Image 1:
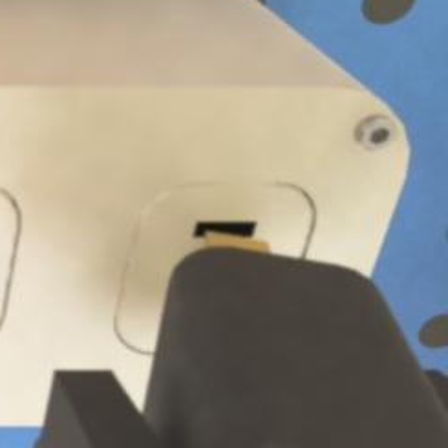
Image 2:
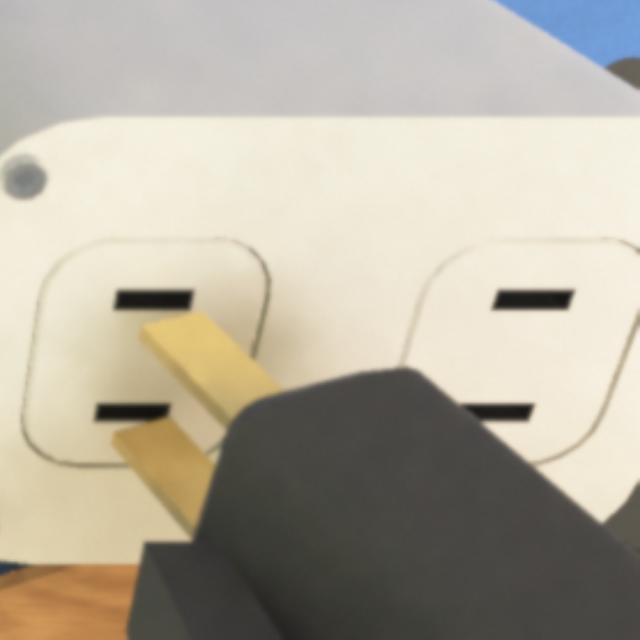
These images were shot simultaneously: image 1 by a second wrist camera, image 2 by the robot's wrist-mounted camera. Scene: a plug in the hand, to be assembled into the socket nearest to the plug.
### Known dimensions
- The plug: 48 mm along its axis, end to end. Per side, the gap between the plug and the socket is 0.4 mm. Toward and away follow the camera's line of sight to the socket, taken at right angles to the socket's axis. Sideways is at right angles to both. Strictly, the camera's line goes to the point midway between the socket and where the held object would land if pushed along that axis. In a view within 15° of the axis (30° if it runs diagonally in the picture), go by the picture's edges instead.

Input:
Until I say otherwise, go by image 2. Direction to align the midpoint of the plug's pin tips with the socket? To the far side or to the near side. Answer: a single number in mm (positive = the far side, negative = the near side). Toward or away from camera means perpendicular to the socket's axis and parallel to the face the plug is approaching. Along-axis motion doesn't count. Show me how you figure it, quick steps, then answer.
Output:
Image 2: tip at (152, 376), socket at (142, 357)
Image 1: tip at (223, 287), socket at (212, 272)
Let g be the gap along the axis, d the offset away from image 2's camera, and s the offset to the right in image 2
s ≈ 0.0 mm
In image 2 it looks 1.8 mm out along the axis: 0.66 g + 0.75 d = 1.8
In image 1 it looks 1.9 mm out along the axis: 0.72 g - 0.68 d - 0.09 s = 1.9
Solving: g = 2.7 mm, d = 0.0 mm
Final answer: 0.0

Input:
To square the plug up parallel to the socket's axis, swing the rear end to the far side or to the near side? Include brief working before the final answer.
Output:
If it were straight, the plug would be seen about 42° from end-on
It's seen about 57° from end-on
Its rear end leans 57 - 42 = 15° to the far side, so its tip points to the near side
Final answer: near side

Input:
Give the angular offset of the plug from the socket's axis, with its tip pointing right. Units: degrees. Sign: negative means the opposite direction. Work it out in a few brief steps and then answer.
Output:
Tip at (152, 376)
20 mm back along its center line: (312, 547)
If it were straight, that would be at (242, 539)
The difference has a component of 59.1 px right
At about 13.44 px/mm, that's 59.1 / 13.44 = 4.4 mm
Its rear end leans asin(4.4 / 20) = 13° that way, so its tip points left
Final answer: -13

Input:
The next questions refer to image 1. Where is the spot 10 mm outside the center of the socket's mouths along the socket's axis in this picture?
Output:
(255, 332)

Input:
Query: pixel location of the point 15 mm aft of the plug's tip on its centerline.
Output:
(247, 368)

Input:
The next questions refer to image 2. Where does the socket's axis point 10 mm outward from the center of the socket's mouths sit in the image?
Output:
(182, 429)

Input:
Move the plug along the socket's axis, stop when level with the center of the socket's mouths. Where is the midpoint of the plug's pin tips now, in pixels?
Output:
(142, 358)

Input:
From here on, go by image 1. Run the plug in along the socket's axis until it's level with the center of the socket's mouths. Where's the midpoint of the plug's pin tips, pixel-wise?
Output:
(212, 272)

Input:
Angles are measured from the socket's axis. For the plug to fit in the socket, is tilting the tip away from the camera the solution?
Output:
No

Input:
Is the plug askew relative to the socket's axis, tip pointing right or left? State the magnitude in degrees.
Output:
11° right

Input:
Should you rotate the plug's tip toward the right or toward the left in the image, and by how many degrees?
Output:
Toward the left, 11°
